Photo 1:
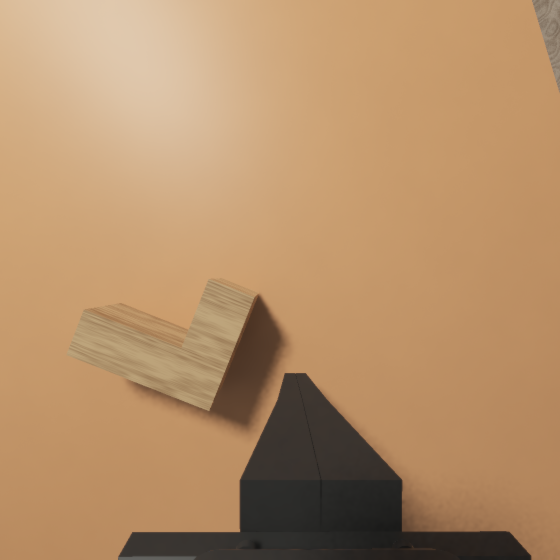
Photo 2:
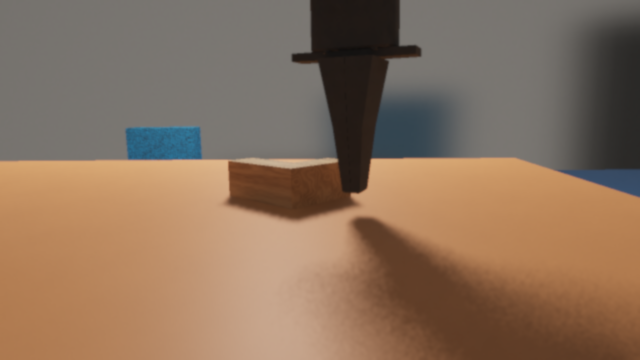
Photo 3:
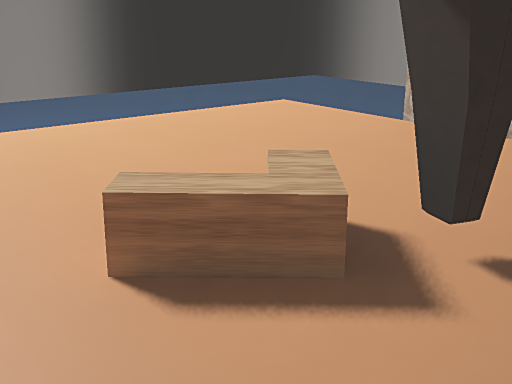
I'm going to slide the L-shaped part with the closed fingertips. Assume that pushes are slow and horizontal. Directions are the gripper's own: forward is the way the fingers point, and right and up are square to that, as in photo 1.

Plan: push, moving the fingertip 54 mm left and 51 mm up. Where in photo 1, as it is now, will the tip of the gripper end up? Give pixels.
[207, 305]

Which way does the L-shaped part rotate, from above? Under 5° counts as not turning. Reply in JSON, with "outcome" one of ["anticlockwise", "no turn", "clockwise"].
{"outcome": "anticlockwise"}

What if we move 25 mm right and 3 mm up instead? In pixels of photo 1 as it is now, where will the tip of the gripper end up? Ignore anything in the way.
[334, 382]

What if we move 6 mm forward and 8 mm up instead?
[294, 369]
